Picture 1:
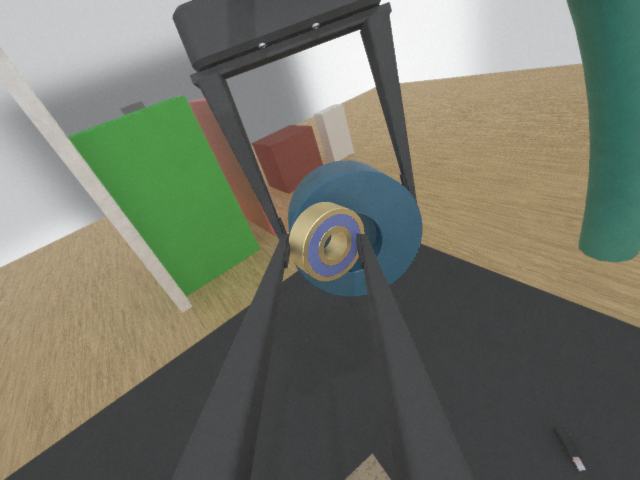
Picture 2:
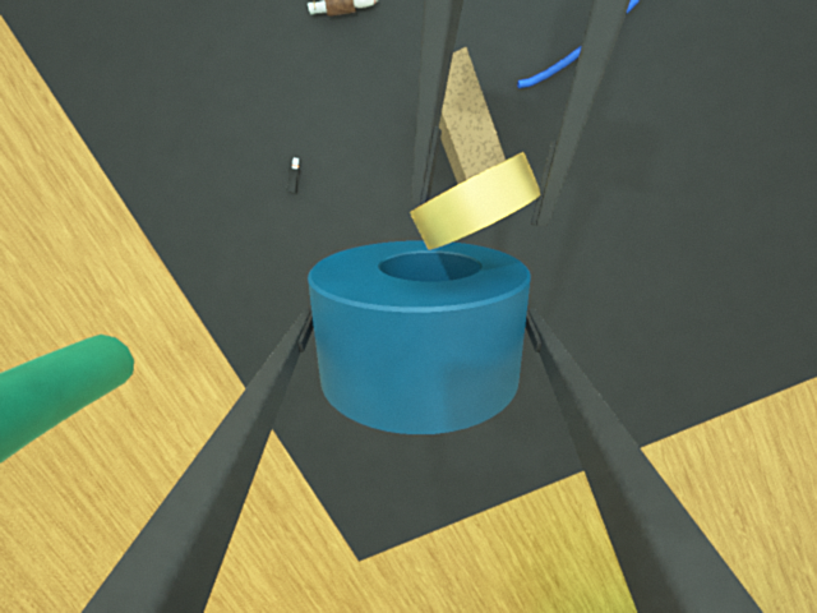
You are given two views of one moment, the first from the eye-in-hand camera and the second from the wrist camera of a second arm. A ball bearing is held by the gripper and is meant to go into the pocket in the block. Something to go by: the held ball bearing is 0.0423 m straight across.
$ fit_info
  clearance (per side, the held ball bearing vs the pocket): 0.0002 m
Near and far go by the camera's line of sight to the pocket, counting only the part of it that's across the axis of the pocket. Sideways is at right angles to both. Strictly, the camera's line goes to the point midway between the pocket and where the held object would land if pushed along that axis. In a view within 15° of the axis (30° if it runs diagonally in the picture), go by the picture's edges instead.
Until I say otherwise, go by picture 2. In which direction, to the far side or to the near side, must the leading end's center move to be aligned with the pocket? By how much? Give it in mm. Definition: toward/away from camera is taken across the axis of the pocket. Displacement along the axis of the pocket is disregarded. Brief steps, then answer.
Picture 2: leading end at (482, 221), pocket at (429, 264)
Picture 1: leading end at (320, 237), pocket at (351, 244)
Let g be the gap along the axis, d the offset away from picture 2's camera, and s the offset to the right in picture 2
s ≈ 19.5 mm
In picture 2 it looks 14.8 mm out along the axis: 0.96 g + 0.29 d - 0.02 s = 14.8
In picture 1 it looks -11.9 mm out along the axis: 0.45 g + 0.87 d - 0.23 s = -11.9
Solving: g = 21.8 mm, d = -19.8 mm
Answer: 19.8 mm to the far side
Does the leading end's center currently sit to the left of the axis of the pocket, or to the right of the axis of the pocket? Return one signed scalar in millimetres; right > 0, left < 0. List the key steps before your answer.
Leading end at (482, 221), pocket at (429, 264)
Gap along the axis ≈ 22.0 mm
Pushed straight in, it lands at (478, 280)
Its miss has a component of 49.2 px right
Scale that way ≈ 2.53 px/mm
Offset = 49.2 / 2.53 = 19.4 mm
Answer: 19.4
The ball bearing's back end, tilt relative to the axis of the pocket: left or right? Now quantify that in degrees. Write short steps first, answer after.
Leading end at (482, 221)
10 mm back along its center line: (469, 195)
If it were straight, that would be at (483, 192)
The difference has a component of 13.5 px left
At about 2.96 px/mm, that's 13.5 / 2.96 = 4.6 mm
Its back end leans asin(4.6 / 10) = 27° that way, so its leading end points right
Answer: 27° left
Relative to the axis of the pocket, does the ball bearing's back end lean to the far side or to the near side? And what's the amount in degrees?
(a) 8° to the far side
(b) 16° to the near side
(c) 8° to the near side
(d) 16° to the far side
a
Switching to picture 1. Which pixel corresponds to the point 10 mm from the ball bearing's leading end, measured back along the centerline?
(331, 243)
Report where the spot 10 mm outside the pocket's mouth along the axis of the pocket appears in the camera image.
(354, 250)
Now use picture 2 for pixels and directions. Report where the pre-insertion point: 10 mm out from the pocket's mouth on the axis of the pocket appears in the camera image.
(429, 241)
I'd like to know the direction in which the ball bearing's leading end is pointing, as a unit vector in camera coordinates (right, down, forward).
[0.46, 0.87, 0.18]
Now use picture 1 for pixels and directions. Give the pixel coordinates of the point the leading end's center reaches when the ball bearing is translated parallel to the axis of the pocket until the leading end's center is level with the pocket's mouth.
(316, 224)
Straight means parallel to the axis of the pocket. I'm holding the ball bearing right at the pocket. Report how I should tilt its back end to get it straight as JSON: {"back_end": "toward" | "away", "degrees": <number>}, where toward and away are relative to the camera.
{"back_end": "toward", "degrees": 13}
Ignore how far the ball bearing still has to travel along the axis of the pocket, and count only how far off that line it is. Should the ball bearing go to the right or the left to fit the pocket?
It should go to the right.
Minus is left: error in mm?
-15.8 mm
